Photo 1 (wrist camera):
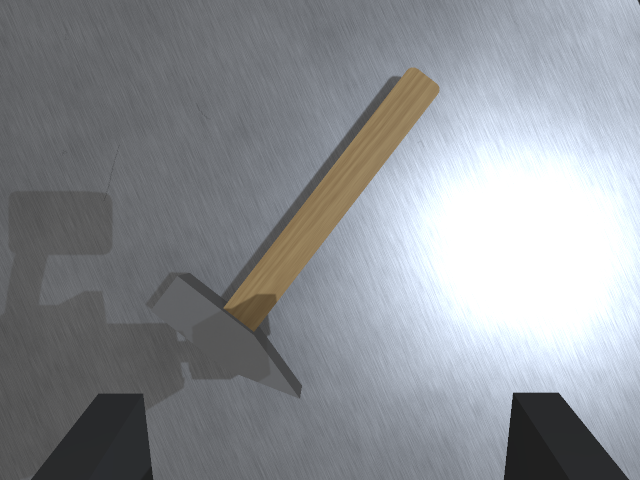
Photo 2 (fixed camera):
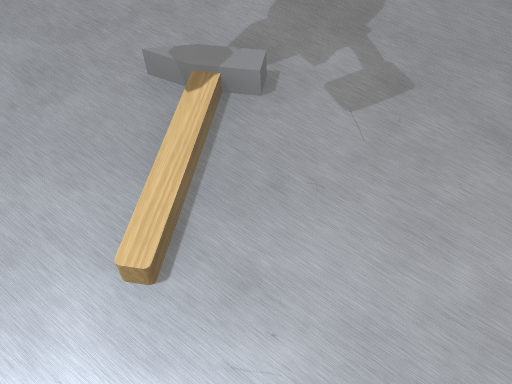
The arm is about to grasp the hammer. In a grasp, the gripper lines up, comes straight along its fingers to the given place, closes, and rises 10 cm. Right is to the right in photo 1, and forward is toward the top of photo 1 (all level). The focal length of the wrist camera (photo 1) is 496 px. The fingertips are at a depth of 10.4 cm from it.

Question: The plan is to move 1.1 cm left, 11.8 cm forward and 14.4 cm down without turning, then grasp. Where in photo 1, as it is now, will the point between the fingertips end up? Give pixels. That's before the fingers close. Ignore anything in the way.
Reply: (304, 84)

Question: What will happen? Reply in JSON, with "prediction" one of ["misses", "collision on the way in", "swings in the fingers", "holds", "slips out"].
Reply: {"prediction": "misses"}
